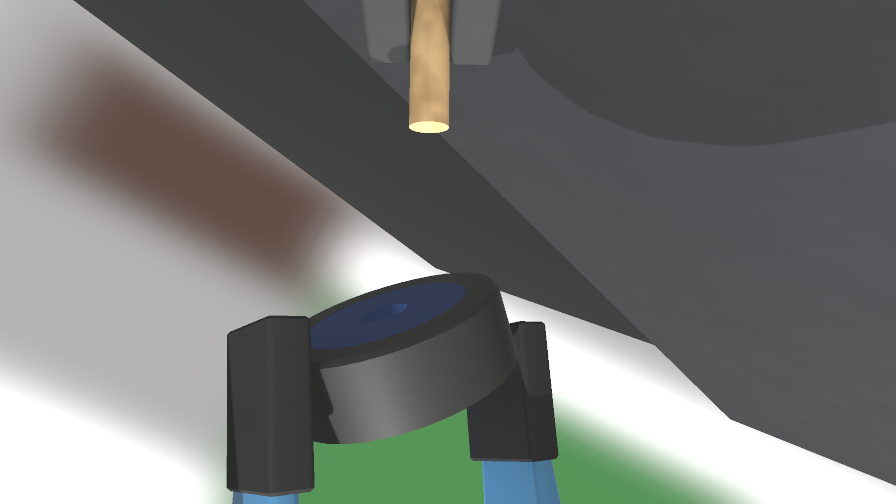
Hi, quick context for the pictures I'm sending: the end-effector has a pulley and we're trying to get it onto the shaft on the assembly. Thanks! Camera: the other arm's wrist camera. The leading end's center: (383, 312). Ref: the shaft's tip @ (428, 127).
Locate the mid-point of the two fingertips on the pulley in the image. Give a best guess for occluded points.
(397, 326)
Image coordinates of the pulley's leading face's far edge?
(378, 288)
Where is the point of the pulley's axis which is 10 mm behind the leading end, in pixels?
(401, 367)
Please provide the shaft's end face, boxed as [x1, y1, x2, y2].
[409, 121, 448, 133]
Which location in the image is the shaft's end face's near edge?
(429, 121)
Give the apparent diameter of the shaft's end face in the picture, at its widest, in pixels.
39
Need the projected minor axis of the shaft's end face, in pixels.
12
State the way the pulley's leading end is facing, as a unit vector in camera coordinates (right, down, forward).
[-0.28, -0.94, -0.19]
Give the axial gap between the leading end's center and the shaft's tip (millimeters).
26.9
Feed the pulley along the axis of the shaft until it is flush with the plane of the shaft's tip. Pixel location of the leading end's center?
(387, 153)
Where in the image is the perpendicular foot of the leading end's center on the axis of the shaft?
(426, 310)
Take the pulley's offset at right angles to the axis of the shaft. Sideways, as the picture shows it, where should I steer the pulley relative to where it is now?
Further right
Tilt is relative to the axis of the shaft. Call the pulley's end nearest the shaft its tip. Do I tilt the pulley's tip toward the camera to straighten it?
No.
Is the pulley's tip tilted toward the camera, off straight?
Yes.
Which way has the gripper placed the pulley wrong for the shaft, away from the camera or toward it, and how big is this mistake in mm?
Away from the camera, 15.7 mm.
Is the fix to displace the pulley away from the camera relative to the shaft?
No
